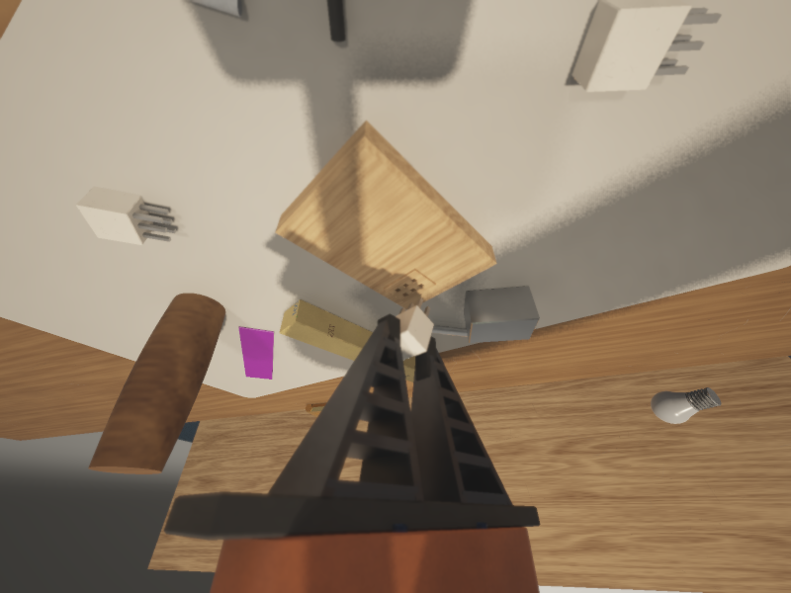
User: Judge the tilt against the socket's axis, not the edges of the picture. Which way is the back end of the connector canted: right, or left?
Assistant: It's canted left.

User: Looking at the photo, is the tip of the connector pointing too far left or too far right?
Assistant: It's pointing too far right.

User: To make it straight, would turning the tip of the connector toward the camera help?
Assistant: Yes

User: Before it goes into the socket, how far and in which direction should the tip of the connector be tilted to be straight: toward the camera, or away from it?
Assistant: 19° toward the camera

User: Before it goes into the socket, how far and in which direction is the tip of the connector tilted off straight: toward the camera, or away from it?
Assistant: 19° away from the camera

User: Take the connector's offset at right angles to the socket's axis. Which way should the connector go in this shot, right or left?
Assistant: It should go left.

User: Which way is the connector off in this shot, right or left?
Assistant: It's off to the right.

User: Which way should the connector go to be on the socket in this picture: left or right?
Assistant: left

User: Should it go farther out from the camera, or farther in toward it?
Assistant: Farther out from the camera, 2.0 mm.

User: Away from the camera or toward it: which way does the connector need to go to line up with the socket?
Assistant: away
